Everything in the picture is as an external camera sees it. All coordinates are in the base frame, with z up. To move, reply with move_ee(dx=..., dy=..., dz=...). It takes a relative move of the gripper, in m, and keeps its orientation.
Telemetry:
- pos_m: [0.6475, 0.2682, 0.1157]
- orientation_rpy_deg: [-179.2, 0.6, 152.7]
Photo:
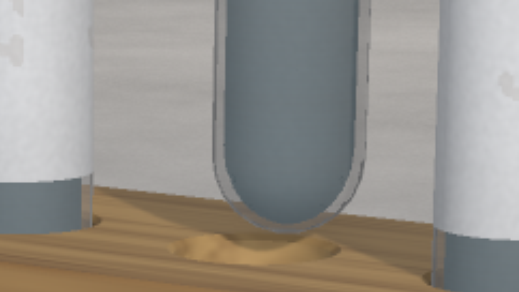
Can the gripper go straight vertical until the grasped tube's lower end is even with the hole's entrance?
move_ee(dx=0.0000, dy=0.0000, dz=-0.0007)
